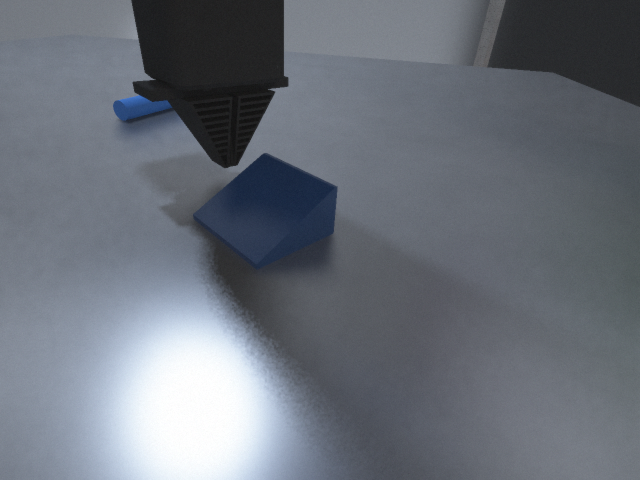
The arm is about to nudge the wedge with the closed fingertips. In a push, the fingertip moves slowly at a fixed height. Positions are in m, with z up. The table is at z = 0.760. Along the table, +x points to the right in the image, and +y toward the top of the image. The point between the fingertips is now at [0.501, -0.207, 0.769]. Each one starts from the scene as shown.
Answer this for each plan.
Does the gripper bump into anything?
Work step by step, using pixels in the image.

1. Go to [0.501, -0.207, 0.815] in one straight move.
Path of the gripper's tip: [224, 162] to [218, 89]
Height above the table: 0.009 m to 0.055 m
Nothing is in the way.
Answer: No

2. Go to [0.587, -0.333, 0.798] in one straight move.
Path of the gripper's tip: [224, 162] to [389, 230]
Height above the table: 0.009 m to 0.038 m
After 0.030 m, a finger hits the wedge at [266, 153].
Answer: Yes

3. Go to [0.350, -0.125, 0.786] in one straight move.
Path of the gripper's tip: [224, 162] to [58, 96]
Height above the table: 0.009 m to 0.026 m
Nothing is in the way.
Answer: No

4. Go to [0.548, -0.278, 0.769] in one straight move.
Path of the gripper's tip: [224, 162] to [287, 219]
Height above the table: 0.009 m to 0.009 m
After 0.028 m, a finger hits the wedge at [266, 153].
Answer: Yes
